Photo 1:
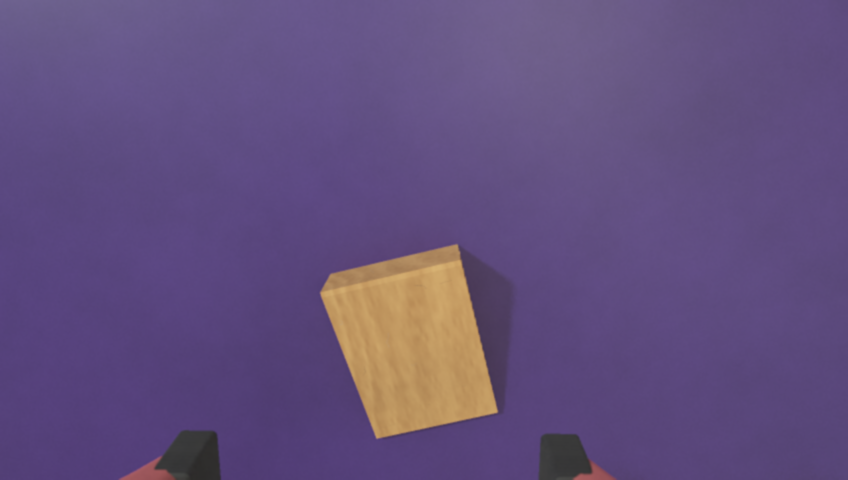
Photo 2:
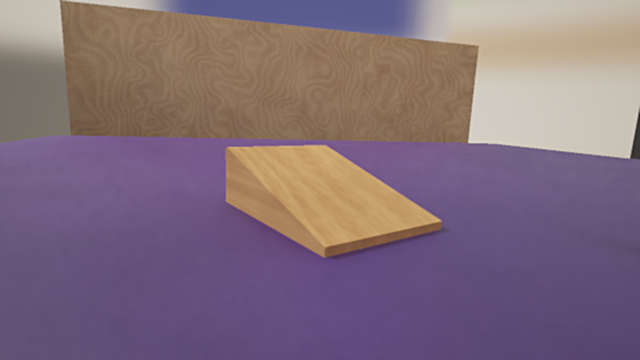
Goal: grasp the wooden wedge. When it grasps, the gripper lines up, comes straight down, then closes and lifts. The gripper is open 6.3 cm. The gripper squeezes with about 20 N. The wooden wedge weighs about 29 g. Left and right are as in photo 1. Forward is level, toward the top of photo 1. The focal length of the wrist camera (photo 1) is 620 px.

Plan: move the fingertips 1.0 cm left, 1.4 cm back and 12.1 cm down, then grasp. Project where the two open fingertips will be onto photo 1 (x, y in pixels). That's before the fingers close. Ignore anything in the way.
(301, 320) and (461, 321)

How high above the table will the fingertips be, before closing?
0.2 cm

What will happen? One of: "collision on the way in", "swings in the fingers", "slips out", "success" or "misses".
collision on the way in

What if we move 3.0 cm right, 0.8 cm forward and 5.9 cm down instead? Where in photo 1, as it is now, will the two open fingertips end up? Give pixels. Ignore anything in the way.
(390, 325) and (610, 326)

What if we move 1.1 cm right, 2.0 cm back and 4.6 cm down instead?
(321, 436) and (548, 439)

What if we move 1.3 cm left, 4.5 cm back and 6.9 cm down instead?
(261, 466) and (456, 468)

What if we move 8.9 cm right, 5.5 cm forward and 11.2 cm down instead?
(566, 144) and (745, 144)
